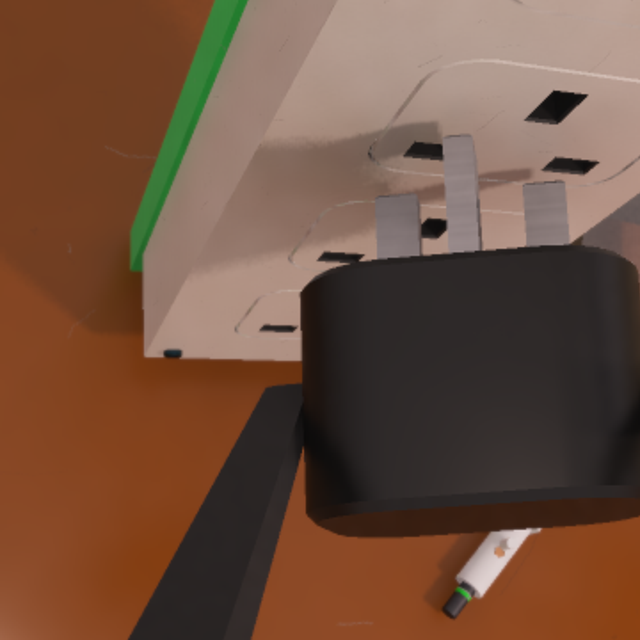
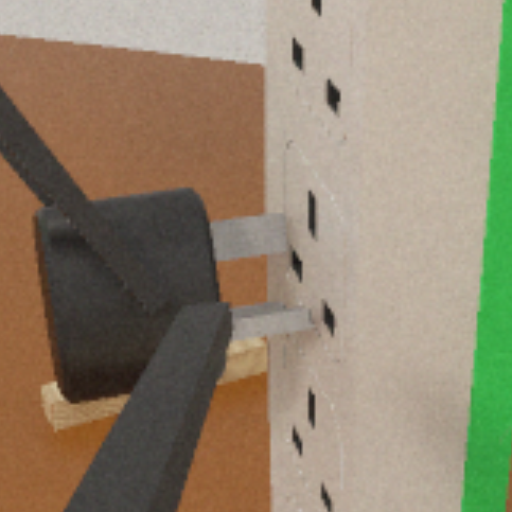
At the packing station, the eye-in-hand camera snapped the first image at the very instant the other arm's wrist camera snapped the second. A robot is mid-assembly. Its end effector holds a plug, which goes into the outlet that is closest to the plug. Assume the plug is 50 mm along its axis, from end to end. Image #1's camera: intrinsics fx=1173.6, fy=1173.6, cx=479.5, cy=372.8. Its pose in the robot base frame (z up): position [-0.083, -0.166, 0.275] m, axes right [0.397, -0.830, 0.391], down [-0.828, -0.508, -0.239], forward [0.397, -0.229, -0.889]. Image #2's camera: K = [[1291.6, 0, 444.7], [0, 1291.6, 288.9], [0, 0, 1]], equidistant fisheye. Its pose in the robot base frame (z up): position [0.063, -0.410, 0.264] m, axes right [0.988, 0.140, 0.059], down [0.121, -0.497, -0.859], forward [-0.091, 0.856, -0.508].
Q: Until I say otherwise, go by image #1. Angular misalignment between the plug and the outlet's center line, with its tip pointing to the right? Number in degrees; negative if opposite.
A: 1
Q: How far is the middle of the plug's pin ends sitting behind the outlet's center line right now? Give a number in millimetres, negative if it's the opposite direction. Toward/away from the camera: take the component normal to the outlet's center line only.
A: 3.8
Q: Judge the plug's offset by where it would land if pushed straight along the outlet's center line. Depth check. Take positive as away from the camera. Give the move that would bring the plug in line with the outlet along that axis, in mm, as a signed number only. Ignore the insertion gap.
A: -3.8
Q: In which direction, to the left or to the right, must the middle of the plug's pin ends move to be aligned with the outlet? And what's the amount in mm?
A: 9.8 mm right
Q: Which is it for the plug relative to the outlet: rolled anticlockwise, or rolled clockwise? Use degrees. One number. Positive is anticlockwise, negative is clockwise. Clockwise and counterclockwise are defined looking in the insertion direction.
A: 27
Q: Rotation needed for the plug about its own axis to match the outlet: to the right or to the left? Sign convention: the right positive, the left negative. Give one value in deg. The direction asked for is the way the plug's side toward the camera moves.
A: 27
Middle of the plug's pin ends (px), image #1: (464, 167)
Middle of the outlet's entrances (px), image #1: (531, 131)
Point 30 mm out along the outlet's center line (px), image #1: (550, 340)
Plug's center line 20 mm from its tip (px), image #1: (472, 302)
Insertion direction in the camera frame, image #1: [-0.07, -0.97, 0.23]
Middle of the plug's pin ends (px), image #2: (289, 267)
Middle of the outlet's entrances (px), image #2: (312, 249)
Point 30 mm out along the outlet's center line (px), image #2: (163, 270)
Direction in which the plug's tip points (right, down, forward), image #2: [0.93, -0.15, 0.34]
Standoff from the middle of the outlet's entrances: 2.7 mm
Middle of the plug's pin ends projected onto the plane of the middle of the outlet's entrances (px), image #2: (302, 266)
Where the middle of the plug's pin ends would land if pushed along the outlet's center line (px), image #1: (463, 149)
